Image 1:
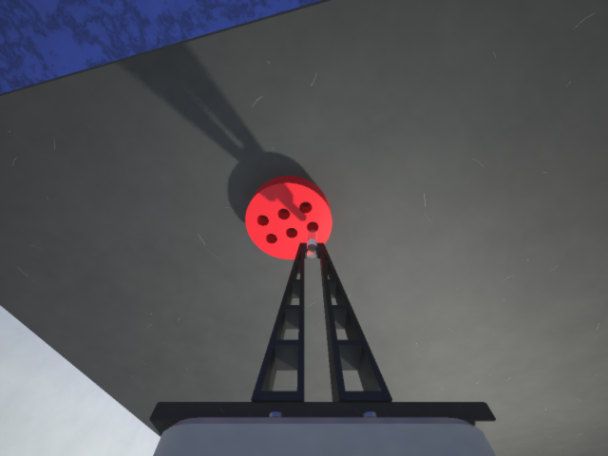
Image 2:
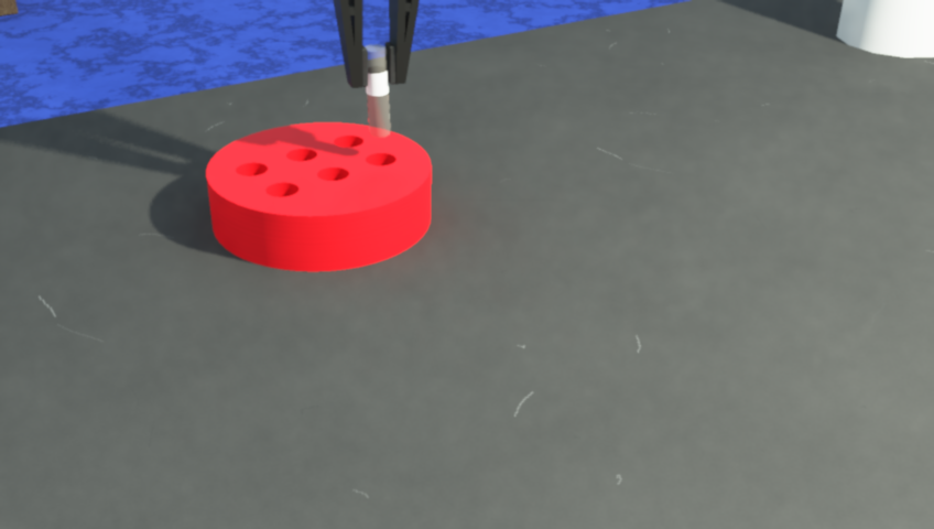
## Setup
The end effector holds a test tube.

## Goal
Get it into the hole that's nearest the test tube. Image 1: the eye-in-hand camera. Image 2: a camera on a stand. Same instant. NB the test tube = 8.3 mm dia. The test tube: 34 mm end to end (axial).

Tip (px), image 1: (312, 233)
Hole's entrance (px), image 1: (312, 227)
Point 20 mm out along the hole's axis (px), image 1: (313, 237)
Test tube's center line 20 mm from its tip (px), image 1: (312, 244)
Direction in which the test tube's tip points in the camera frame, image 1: [0.06, -0.49, 0.87]
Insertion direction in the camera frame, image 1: [0.02, -0.49, 0.87]
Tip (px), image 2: (380, 133)
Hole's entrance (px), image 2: (380, 159)
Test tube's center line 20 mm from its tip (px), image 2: (377, 84)
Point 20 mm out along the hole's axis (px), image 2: (379, 111)
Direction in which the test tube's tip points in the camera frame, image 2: [0.02, 0.86, 0.52]
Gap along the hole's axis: 11.0 mm
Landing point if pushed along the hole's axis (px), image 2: (380, 159)
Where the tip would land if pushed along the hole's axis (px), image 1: (312, 227)
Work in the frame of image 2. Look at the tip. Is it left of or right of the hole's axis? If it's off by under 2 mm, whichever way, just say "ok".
ok
